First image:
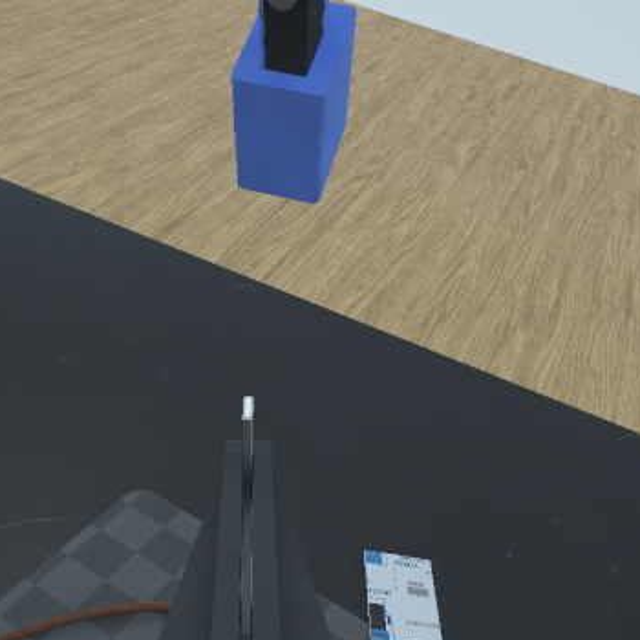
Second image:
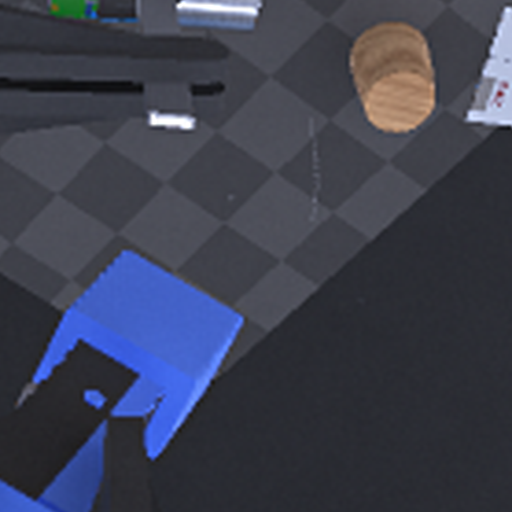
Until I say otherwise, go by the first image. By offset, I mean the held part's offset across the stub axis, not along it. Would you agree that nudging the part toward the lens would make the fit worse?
Yes

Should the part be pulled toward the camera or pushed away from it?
pushed

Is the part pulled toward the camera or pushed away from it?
pulled

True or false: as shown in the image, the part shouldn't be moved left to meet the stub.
False

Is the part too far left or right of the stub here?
right

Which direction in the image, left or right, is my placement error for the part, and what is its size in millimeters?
Right, 6.5 mm

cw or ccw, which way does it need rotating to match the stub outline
ccw

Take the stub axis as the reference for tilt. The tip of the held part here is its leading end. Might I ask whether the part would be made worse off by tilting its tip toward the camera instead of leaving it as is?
No

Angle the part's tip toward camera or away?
toward

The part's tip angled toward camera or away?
away

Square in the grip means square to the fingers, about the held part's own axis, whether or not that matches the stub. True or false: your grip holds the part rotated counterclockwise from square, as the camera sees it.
False

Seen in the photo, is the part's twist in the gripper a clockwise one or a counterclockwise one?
It's a clockwise twist.

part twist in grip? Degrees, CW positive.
+20°
